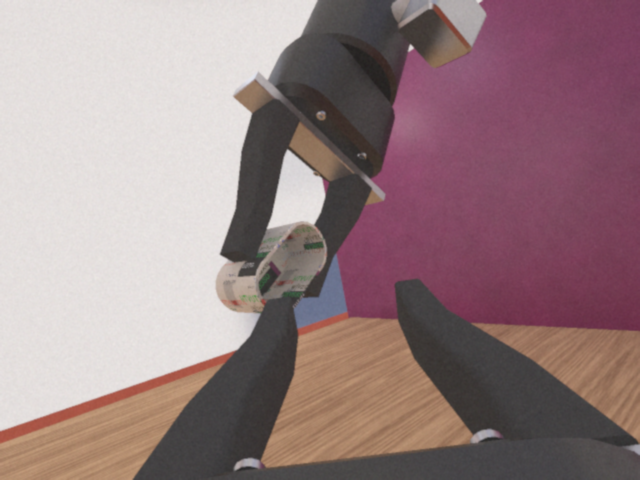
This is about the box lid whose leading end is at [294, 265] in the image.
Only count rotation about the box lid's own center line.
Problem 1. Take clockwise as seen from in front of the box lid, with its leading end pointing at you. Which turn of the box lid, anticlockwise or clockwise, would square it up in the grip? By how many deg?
19° anticlockwise
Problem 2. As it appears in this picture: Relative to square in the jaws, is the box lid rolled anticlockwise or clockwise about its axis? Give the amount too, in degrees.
19° clockwise
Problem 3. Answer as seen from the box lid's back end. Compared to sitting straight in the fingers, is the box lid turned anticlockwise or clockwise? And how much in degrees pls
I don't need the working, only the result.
19° anticlockwise
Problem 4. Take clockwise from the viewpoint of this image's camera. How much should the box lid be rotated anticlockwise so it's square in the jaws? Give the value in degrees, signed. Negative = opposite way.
19
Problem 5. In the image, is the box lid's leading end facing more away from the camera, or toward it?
toward
